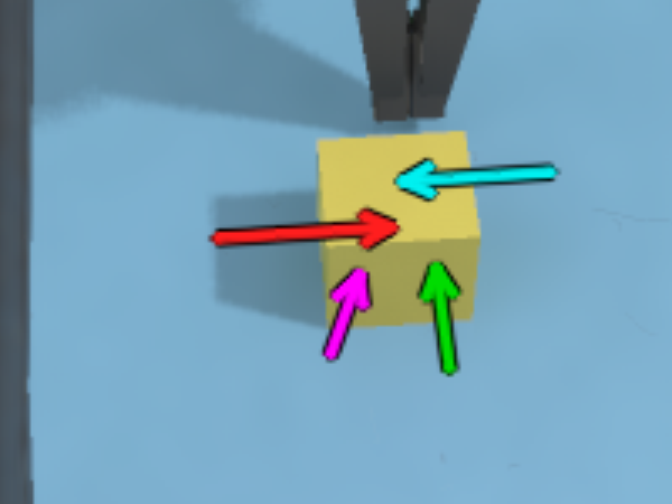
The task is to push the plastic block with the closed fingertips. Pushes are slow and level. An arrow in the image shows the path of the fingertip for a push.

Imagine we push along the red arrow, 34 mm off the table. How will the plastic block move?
It slides, and turns counterclockwise by about 25° (seen from above).
